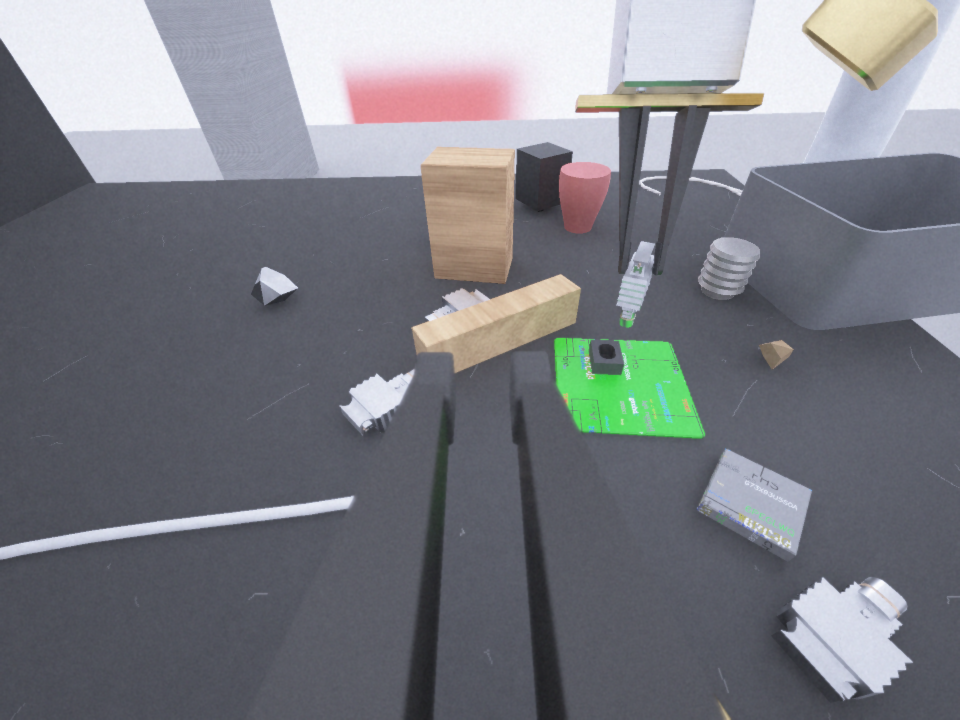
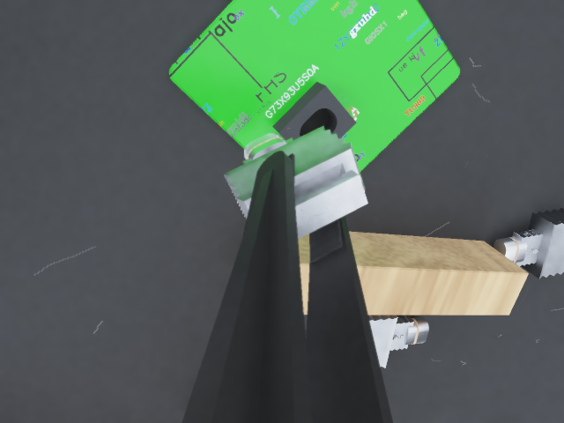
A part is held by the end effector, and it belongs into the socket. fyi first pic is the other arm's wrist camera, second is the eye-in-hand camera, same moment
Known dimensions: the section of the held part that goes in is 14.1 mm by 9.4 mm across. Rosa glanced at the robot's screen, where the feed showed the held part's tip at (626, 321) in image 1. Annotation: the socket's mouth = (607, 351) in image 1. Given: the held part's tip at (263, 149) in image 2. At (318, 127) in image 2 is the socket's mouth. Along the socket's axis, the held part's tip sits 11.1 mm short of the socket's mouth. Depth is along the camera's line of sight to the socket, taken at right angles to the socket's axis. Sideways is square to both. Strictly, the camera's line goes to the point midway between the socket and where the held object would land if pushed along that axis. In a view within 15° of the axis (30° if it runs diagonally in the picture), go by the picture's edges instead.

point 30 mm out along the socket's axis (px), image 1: (615, 315)
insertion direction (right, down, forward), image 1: [0.03, 0.73, 0.69]
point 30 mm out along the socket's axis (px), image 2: (349, 151)
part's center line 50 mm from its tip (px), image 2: (315, 206)
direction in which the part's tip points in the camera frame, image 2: [-0.30, -0.40, 0.87]
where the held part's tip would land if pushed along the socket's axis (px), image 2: (256, 140)
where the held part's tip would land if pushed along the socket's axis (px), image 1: (623, 333)
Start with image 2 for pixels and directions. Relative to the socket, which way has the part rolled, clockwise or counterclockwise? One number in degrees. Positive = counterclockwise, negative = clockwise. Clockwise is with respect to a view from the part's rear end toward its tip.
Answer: -21
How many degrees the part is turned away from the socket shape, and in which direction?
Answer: 21° clockwise
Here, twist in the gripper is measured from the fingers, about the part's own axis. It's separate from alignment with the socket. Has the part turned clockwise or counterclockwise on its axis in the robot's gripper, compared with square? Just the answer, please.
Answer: clockwise
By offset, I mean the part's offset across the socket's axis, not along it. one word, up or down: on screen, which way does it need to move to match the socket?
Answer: up
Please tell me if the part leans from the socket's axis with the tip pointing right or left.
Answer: left
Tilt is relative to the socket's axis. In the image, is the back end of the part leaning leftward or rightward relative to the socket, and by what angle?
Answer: Rightward, 2°
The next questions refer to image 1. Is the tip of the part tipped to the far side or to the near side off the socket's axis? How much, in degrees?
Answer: far side, 2°
